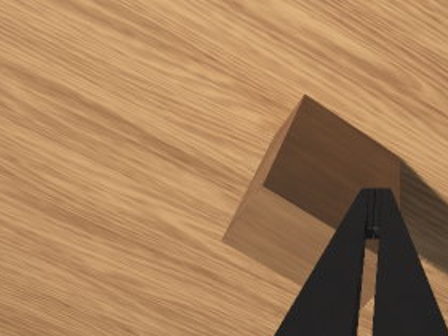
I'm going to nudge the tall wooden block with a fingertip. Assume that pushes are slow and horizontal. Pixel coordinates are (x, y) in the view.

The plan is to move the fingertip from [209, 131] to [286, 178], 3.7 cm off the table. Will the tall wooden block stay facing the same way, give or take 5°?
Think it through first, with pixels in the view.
In the view, it goes mostly right.
The center of mass is at [326, 191]. Projected to the push's height, it's at [329, 182].
The push's line passes below the center of mass.
Pushing right, below the center of mass, turns it counterclockwise.
Answer: No.
